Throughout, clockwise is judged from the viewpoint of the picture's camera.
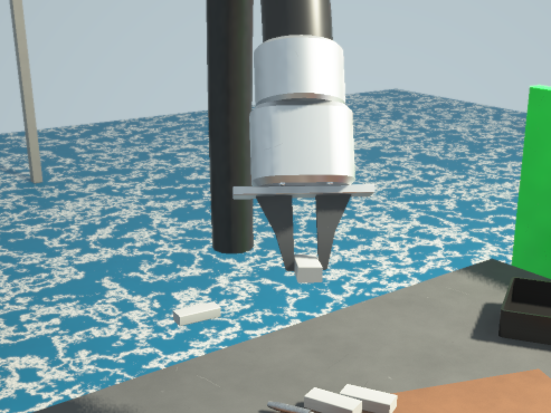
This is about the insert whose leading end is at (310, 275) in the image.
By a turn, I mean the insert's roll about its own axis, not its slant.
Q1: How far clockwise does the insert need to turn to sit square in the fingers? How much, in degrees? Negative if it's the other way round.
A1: -1
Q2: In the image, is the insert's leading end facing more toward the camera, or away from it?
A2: toward
